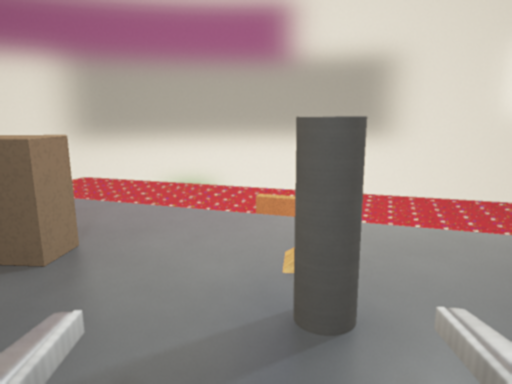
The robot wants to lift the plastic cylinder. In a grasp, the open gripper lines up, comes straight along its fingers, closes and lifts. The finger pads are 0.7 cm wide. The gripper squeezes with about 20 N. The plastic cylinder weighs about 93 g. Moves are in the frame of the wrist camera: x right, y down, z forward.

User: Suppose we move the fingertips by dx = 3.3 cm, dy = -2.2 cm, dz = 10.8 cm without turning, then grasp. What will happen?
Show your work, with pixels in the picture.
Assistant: Open fingertips: (229, 217) and (402, 215)
Their height above the table: 5.5 cm
Way in: clear.
The fingers overlap it by 3.3 cm from their tips.
Width at the pads: 3.4 cm
Once gripped, the pads press on it head-on.
Weight: about 93 g
Center of mass: (327, 223)
The pads can hold that.
Answer: It's held firmly, and lifts cleanly.

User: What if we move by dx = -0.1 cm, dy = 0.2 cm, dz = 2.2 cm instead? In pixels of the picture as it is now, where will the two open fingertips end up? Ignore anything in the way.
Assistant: (111, 304) and (401, 301)

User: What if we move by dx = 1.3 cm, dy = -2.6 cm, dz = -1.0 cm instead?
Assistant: (117, 234) and (504, 230)
